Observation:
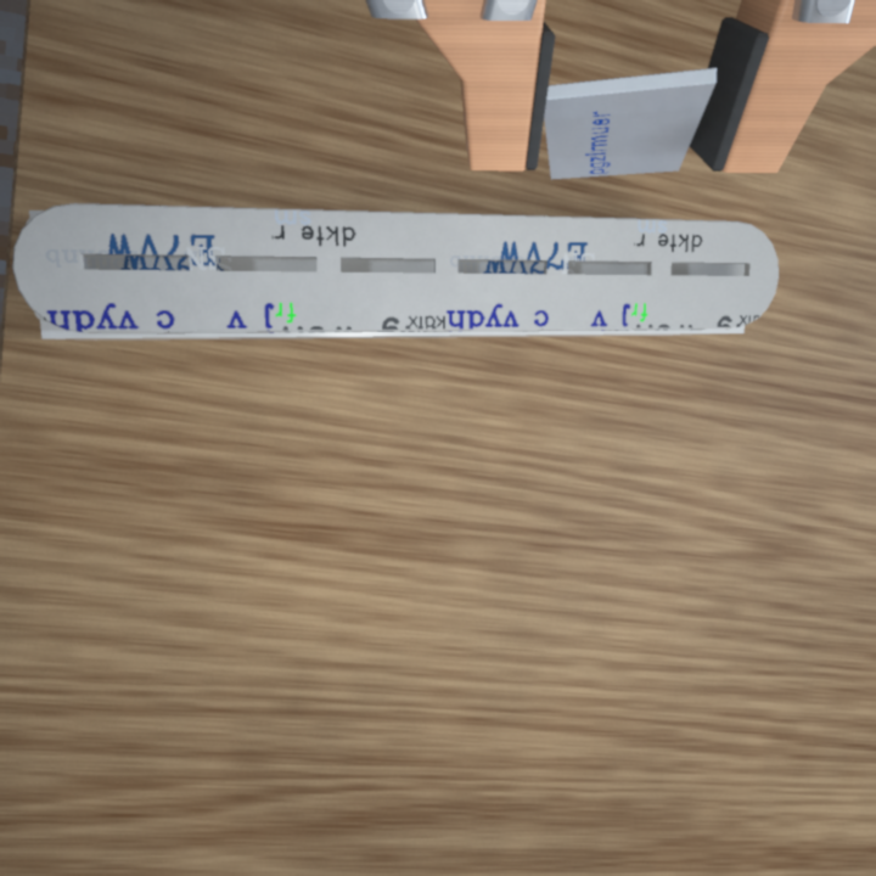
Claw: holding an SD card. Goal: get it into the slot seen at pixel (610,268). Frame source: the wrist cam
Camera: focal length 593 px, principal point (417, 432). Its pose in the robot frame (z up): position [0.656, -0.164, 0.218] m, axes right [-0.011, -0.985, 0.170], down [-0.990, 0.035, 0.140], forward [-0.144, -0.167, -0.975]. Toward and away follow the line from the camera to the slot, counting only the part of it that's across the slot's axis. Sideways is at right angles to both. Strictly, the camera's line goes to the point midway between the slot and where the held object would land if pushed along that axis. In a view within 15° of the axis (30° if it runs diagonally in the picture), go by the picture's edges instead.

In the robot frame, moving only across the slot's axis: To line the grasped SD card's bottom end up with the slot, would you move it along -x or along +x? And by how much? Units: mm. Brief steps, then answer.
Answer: Move toward the bottom of the picture ≈ 20.6 mm, along [-0.93, -0.36, 0.00]
Move to the far side ≈ 18.6 mm, along [0.36, -0.93, 0.00]
x: 20.6 × -0.93 + 18.6 × 0.36 = -12.5 mm
Answer: -x, 12.5 mm
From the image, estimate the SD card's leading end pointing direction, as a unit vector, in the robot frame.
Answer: [-0.11, -0.42, -0.90]
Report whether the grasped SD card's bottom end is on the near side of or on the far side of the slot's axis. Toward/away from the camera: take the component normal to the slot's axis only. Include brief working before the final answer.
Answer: Leading end at (613, 170), slot at (610, 268)
Gap along the axis ≈ 47.6 mm
Pushed straight in, it lands at (528, 220)
Its miss has a component of 63.2 px to the near side
Scale that way ≈ 3.4 px/mm
Offset = 63.2 / 3.4 = 18.6 mm
Answer: near side
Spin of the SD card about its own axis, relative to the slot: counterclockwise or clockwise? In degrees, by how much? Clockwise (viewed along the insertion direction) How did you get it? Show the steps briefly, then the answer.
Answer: Across its leading end, its midline runs from (551, 174) to (678, 165)
Matched to the slot, that would run from (551, 176) to (678, 163)
So it's rolled about 2° clockwise
Answer: clockwise, 2°
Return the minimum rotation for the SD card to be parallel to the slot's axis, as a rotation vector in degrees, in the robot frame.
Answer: [25, -6, 0]
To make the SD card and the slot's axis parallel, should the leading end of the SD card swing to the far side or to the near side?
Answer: near side
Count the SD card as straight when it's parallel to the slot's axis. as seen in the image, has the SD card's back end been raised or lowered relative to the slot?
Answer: it's been raised.
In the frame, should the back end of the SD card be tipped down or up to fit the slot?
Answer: down
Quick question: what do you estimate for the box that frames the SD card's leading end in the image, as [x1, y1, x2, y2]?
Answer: [551, 160, 679, 179]
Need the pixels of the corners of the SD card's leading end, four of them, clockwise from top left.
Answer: (551, 169), (679, 160), (678, 171), (551, 179)
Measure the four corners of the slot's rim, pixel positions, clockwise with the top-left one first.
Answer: (568, 260), (651, 261), (651, 275), (567, 274)
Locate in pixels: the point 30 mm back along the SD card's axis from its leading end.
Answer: (625, 91)
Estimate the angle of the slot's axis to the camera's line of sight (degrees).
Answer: 28°
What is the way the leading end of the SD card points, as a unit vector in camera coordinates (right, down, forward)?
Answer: [0.26, -0.03, 0.97]
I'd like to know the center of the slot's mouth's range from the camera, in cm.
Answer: 18.5 cm
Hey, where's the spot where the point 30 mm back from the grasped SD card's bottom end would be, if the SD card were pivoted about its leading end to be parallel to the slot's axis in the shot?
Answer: (712, 111)
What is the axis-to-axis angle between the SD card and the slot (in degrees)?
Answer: 26°
